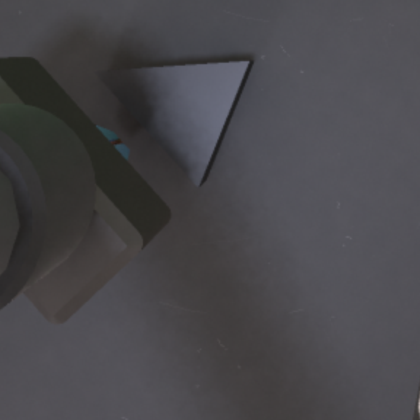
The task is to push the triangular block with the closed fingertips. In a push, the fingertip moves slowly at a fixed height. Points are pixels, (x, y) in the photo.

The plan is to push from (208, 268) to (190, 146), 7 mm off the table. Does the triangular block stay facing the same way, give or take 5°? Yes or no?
No
